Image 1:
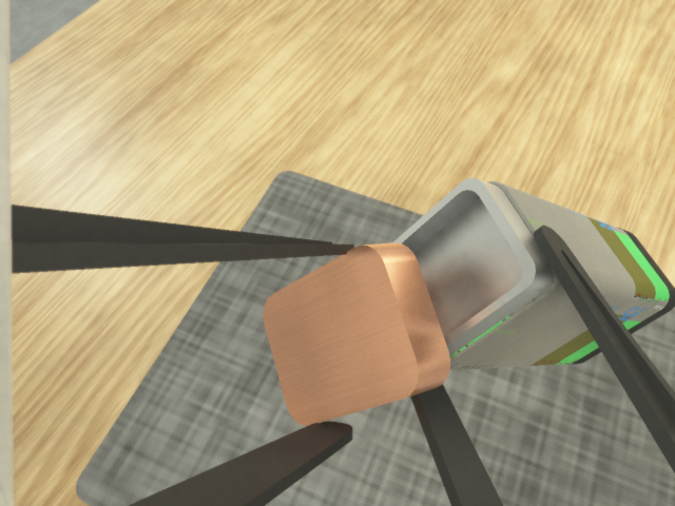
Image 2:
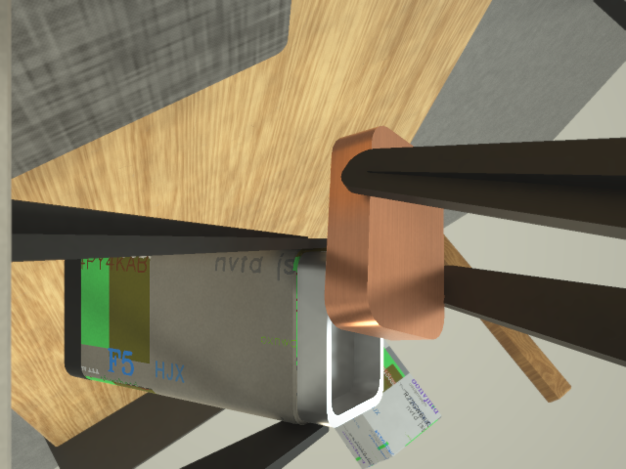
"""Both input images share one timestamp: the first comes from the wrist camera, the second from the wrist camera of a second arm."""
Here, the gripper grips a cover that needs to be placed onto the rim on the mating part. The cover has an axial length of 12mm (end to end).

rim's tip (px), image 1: (438, 275)
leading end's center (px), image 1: (364, 334)
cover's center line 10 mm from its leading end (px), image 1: (337, 339)
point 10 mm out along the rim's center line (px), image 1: (415, 271)
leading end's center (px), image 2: (369, 240)
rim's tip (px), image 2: (357, 333)
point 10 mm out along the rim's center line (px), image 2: (390, 337)
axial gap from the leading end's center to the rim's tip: 4.7 mm
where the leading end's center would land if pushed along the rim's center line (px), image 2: (354, 240)
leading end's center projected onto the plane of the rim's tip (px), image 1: (375, 334)
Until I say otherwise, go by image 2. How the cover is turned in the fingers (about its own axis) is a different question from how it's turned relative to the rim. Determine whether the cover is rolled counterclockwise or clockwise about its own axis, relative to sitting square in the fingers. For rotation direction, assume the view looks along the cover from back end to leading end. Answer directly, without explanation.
counterclockwise
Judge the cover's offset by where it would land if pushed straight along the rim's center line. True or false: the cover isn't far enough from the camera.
True
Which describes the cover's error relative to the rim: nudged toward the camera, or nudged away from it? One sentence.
It's nudged toward the camera.
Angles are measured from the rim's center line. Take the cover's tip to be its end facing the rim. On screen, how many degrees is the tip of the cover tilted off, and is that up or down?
7°, down
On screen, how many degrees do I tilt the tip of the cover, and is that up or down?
7°, up
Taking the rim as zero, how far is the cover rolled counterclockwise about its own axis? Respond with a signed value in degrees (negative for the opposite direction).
-15
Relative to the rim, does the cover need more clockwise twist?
No.
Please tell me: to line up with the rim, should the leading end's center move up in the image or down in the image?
down
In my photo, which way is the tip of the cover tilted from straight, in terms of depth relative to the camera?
Away from the camera
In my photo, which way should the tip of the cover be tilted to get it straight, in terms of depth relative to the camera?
Toward the camera
